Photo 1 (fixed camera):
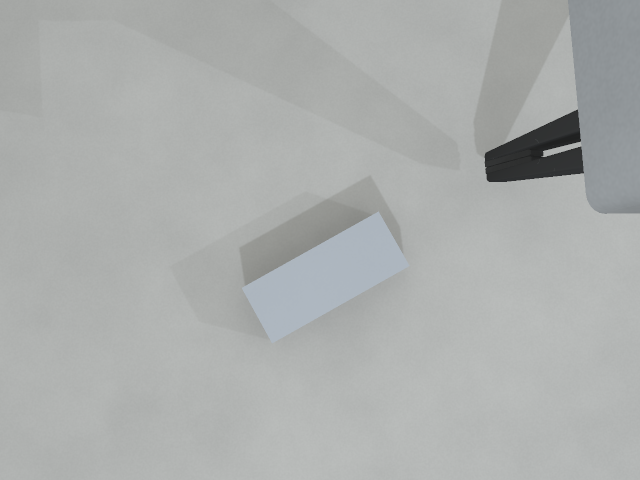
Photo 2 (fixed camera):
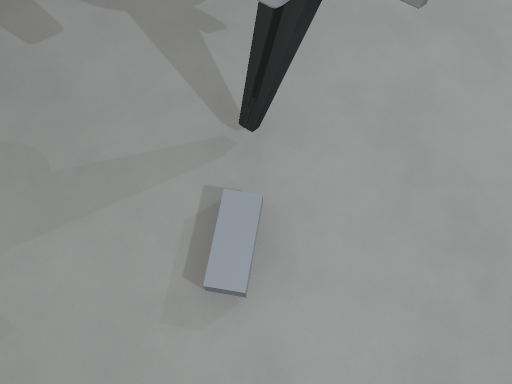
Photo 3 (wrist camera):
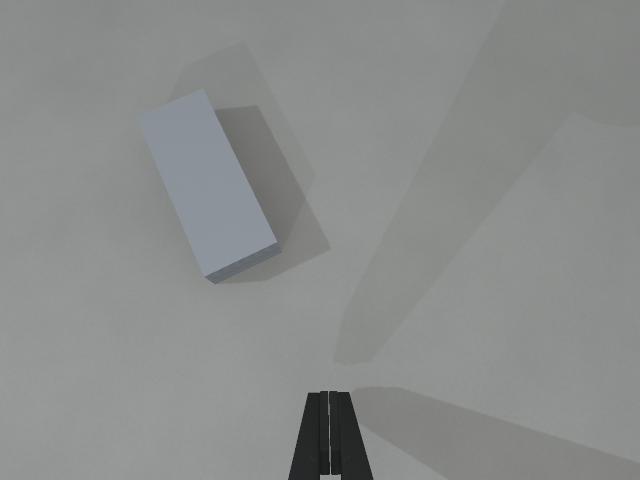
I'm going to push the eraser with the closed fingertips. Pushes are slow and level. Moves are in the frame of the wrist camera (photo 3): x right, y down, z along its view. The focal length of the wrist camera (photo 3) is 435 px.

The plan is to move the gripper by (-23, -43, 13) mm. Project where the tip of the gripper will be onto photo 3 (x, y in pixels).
(250, 239)

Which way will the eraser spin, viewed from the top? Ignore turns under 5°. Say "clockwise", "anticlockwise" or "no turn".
no turn
